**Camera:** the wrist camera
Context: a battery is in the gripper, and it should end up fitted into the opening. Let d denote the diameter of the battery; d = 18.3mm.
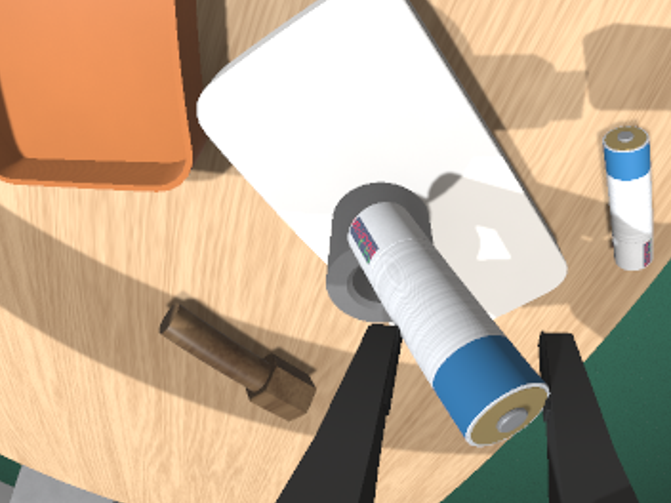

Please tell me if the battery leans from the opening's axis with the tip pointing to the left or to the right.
Left
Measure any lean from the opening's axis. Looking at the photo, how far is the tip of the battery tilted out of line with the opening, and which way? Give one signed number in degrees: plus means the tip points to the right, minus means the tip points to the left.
-20.2°
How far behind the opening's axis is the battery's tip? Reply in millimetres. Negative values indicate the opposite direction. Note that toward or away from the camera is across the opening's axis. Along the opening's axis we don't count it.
-26.1
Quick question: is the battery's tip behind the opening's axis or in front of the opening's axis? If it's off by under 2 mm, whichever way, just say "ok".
In front
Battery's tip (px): (379, 230)
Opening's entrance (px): (382, 286)
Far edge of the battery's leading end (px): (380, 256)
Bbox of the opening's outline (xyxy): [352, 263, 413, 306]
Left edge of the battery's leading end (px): (347, 237)
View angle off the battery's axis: 40.6°
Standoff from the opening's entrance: 5.0 mm
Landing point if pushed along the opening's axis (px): (379, 219)
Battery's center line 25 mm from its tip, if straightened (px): (381, 296)
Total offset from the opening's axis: 26.1 mm
